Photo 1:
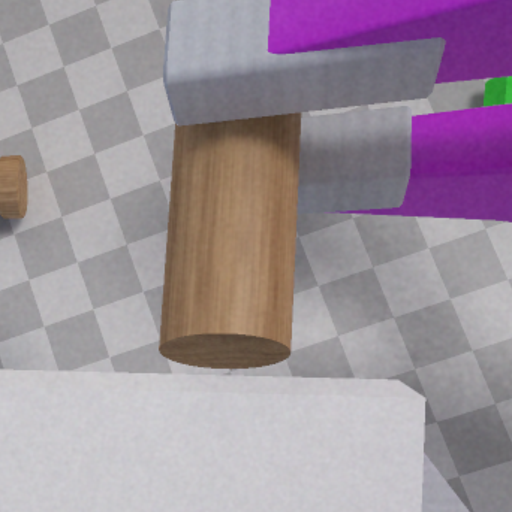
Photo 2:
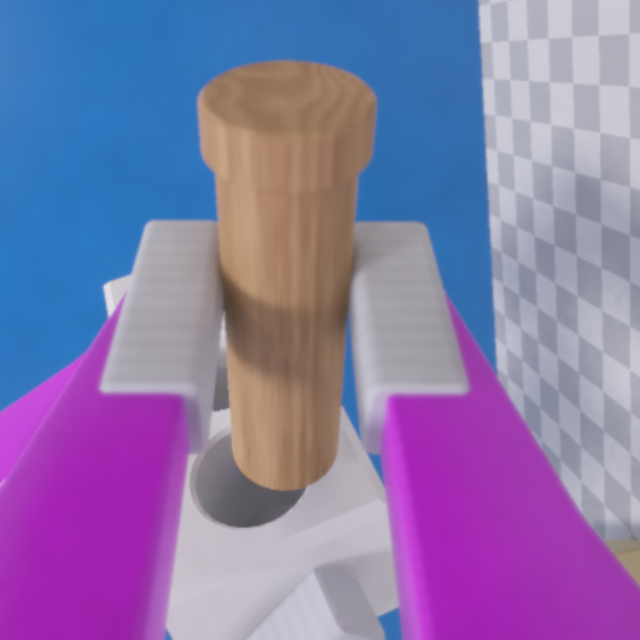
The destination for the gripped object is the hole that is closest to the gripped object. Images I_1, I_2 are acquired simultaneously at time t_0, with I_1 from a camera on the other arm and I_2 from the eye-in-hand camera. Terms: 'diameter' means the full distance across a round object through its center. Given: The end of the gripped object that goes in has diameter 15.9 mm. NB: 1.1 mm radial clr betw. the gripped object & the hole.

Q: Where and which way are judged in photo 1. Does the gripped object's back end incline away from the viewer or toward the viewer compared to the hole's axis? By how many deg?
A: 10° away
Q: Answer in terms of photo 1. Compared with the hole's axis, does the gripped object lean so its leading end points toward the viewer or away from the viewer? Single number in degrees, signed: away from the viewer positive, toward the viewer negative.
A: -10
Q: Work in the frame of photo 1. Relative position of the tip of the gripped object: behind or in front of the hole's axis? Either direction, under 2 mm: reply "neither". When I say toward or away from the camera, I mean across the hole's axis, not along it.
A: behind
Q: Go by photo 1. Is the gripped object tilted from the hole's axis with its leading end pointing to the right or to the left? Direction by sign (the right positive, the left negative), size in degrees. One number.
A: -1
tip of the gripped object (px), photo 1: [223, 352]
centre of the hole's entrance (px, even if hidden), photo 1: [223, 385]
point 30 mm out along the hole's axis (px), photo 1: [231, 129]
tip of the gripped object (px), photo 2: [285, 443]
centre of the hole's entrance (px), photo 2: [251, 469]
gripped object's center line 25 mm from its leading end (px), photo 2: [286, 321]
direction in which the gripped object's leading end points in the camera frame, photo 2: [-0.01, 0.82, 0.57]
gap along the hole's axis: 0.0044 m
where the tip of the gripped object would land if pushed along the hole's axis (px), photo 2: [290, 461]
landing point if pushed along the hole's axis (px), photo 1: [222, 388]
